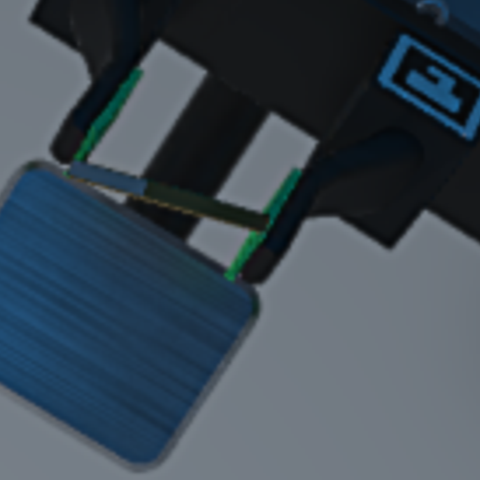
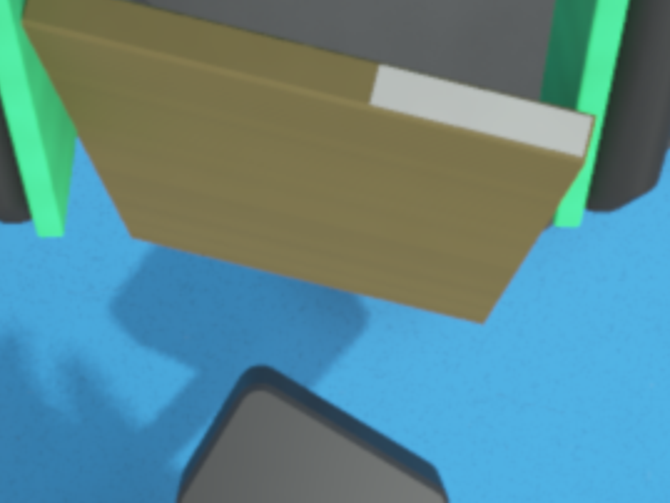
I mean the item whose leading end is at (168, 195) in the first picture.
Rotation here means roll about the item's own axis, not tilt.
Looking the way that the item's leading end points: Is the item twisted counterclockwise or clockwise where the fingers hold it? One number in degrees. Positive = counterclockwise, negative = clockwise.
-15.1

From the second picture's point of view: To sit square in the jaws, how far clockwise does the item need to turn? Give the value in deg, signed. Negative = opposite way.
-15.1

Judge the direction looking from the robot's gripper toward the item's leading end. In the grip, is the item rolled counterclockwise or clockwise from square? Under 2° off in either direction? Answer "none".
Clockwise

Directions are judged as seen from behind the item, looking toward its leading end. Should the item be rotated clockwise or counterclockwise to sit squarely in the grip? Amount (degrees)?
15.1° counterclockwise
